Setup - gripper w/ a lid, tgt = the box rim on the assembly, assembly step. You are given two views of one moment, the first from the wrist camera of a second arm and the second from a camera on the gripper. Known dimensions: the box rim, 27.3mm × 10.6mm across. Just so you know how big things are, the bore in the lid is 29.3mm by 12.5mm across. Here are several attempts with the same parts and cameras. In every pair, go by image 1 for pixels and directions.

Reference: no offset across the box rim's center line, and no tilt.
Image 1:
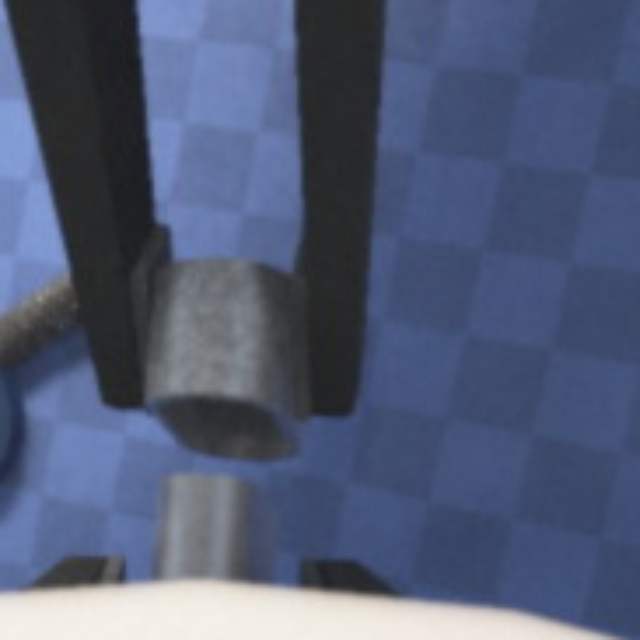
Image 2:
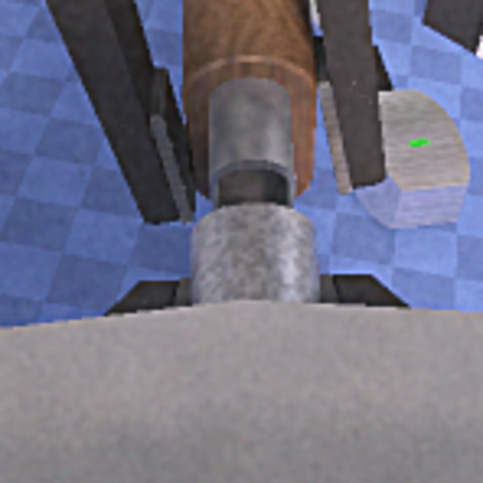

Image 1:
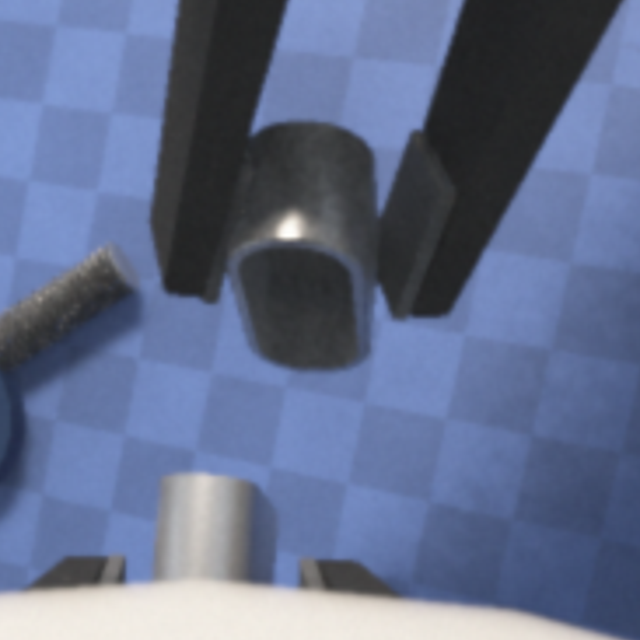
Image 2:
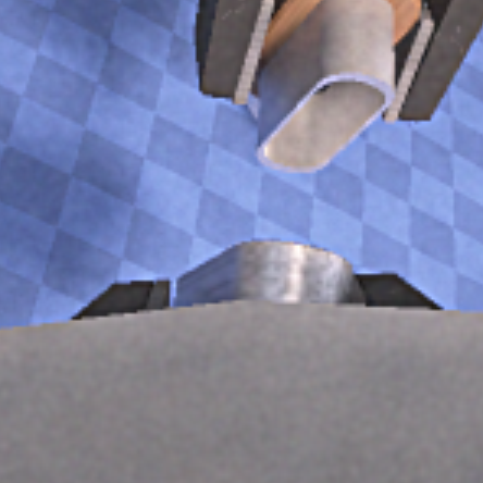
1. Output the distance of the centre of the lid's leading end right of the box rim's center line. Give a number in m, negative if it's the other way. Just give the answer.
+0.0074
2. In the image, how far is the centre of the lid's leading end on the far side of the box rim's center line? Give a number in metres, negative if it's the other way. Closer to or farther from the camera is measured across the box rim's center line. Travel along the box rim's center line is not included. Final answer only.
+0.0009
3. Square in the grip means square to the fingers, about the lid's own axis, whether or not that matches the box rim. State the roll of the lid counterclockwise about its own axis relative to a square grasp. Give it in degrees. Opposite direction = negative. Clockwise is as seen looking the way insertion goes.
-24.2
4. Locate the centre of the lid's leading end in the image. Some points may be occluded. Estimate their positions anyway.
(301, 313)
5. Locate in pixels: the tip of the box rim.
(222, 498)
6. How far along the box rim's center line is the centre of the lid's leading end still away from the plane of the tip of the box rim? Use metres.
0.0225 m

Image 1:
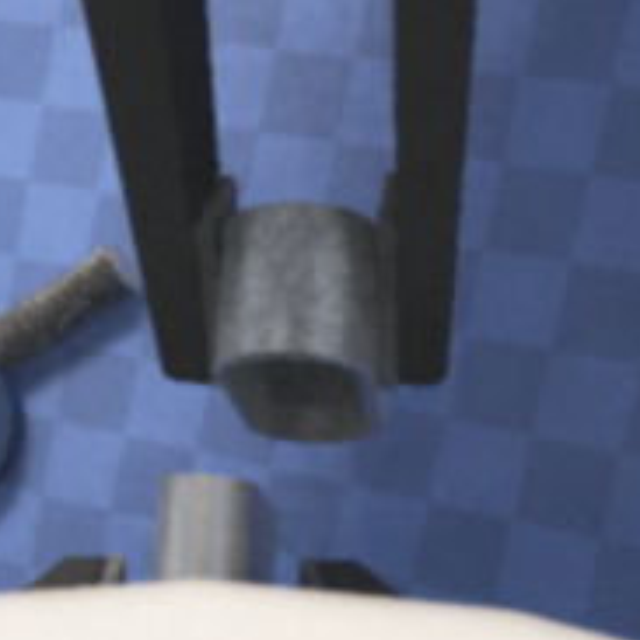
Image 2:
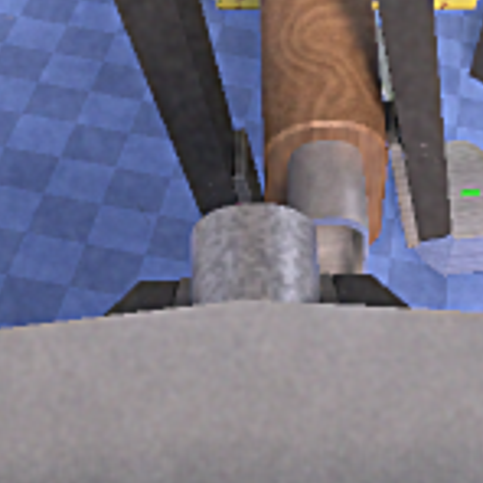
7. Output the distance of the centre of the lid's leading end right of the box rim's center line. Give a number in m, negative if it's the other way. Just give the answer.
+0.0079
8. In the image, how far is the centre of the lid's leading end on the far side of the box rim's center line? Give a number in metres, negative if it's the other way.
-0.0144
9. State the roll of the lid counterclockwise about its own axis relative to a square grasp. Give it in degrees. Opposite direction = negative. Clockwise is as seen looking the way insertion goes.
0.0
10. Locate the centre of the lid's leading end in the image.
(303, 405)
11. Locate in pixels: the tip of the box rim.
(222, 498)
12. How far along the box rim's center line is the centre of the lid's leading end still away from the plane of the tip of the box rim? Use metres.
0.0078 m
